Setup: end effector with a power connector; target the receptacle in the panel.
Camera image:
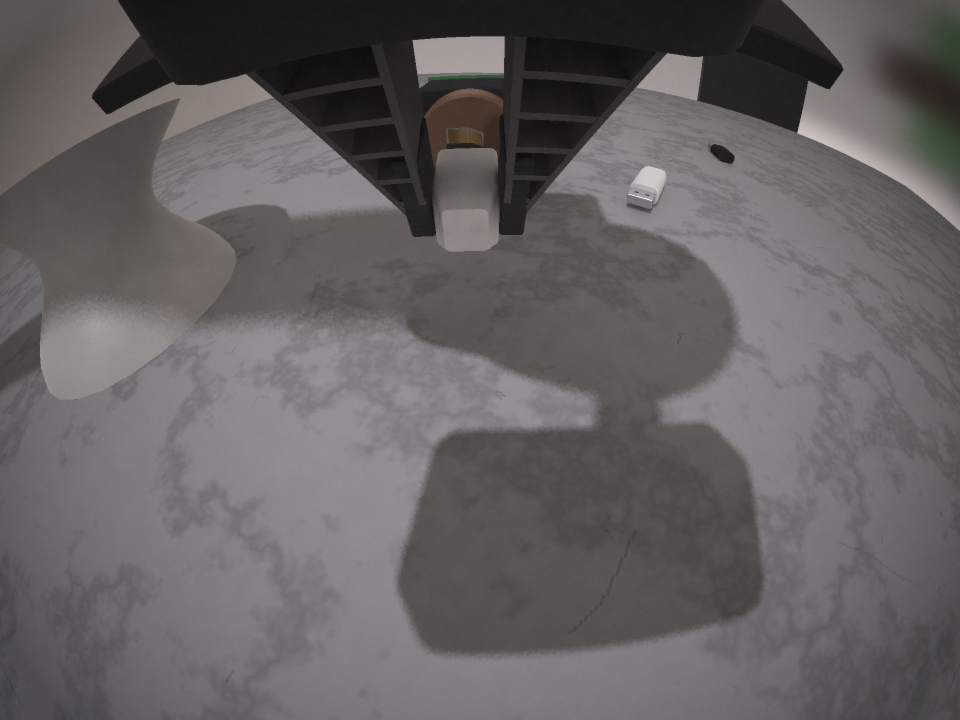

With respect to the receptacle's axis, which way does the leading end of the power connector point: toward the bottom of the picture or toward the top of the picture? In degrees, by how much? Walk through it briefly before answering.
Leading end at (469, 162)
30 mm back along its center line: (466, 219)
If it were straight, that would be at (466, 197)
The difference has a component of 22.9 px toward the bottom of the picture
At about 3.76 px/mm, that's 22.9 / 3.76 = 6.1 mm
Its rear end leans asin(6.1 / 30) = 12° that way, so its leading end points toward the top of the picture
Answer: 12° up
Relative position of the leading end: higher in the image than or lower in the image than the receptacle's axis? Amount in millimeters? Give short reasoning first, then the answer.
Leading end at (469, 162), receptacle at (465, 146)
Gap along the axis ≈ 38.1 mm
Pushed straight in, it lands at (471, 135)
Its miss has a component of 10.0 px toward the top of the picture
Scale that way ≈ 2.39 px/mm
Offset = 10.0 / 2.39 = 4.2 mm
Answer: 4.2 mm higher
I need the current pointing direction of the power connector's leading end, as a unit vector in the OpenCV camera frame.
[0.01, -0.83, 0.56]
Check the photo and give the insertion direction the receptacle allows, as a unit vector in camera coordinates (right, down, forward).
[0.00, -0.70, 0.71]
